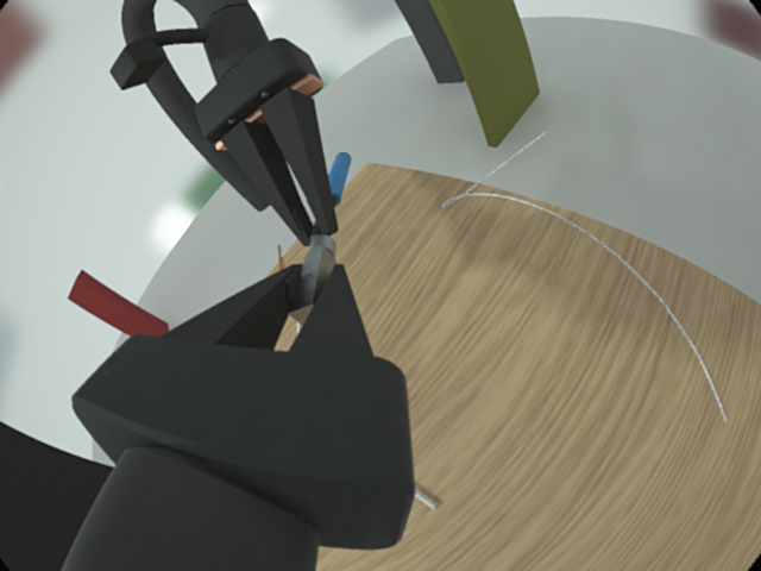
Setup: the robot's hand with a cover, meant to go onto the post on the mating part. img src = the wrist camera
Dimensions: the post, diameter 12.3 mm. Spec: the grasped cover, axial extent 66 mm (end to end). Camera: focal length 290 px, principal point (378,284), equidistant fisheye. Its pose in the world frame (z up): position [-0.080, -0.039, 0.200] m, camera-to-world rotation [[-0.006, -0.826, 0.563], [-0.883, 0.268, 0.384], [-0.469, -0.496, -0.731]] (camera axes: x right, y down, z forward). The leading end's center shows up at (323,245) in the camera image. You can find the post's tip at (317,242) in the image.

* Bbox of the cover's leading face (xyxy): [310, 234, 336, 254]
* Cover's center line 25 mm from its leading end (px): (318,268)
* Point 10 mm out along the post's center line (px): (314,251)
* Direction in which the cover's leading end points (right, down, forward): [-0.02, -0.72, 0.70]
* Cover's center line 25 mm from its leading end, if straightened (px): (317,268)
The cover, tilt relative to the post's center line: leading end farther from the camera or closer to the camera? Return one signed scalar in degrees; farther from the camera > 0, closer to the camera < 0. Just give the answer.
1
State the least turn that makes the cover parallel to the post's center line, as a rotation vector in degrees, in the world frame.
[0, 1, -2]
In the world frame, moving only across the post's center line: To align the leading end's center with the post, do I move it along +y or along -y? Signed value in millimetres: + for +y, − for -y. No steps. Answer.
4
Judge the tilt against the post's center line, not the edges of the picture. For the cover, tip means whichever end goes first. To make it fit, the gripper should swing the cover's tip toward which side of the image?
Right
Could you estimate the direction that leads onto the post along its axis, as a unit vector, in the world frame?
[0.99, 0.06, -0.16]
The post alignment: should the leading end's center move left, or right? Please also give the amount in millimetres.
5 mm left
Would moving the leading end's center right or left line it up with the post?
Left
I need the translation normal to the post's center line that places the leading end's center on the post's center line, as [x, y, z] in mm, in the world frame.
[0.4, 3.6, 3.5]
